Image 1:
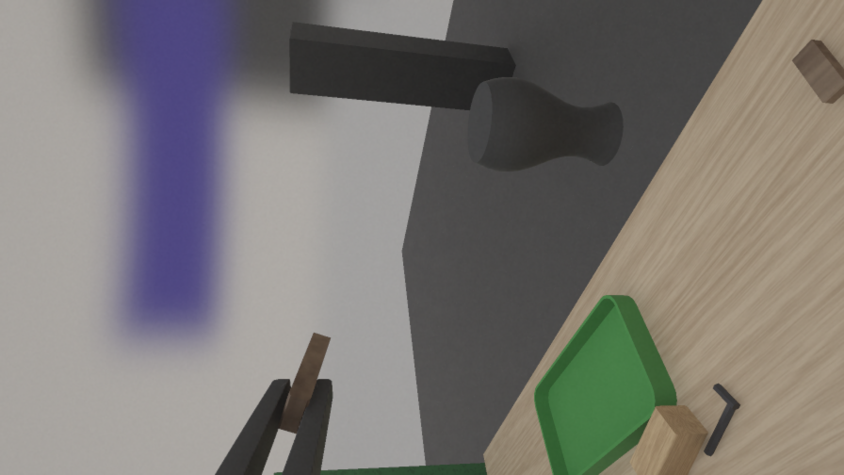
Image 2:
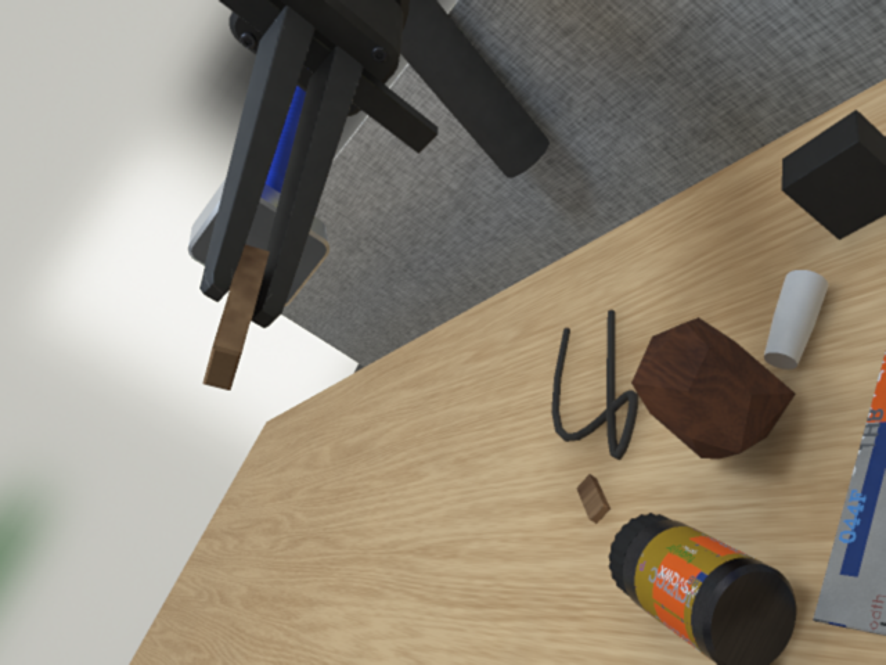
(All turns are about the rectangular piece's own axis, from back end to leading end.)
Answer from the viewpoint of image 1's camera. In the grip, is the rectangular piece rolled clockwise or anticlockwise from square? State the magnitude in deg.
Clockwise, 20 degrees

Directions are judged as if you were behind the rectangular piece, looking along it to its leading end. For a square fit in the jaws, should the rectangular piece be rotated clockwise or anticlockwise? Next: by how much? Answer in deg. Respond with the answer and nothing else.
Anticlockwise, 20 degrees

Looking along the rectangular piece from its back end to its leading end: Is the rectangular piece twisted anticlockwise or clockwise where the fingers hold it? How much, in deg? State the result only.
Clockwise, 20 degrees

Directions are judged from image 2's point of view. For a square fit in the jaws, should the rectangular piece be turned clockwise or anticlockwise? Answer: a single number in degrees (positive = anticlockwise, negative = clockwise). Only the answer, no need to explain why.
-20
